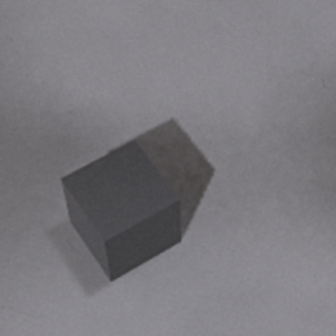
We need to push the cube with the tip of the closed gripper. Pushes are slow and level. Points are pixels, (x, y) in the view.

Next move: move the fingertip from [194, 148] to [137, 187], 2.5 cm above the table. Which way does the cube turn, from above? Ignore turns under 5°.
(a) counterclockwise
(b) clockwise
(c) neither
c
